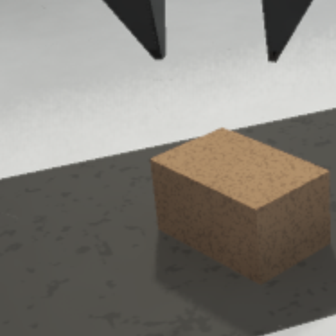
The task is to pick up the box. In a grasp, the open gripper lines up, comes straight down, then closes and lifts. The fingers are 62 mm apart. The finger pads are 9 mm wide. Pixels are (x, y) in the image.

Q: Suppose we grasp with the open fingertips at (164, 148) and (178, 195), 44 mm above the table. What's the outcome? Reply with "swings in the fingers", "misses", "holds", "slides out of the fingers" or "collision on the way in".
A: slides out of the fingers
